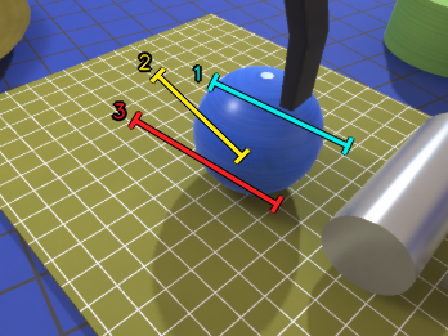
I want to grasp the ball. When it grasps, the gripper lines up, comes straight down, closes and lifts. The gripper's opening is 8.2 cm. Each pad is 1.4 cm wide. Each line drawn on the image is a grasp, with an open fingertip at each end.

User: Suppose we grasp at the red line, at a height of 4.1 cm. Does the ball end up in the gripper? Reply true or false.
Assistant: false
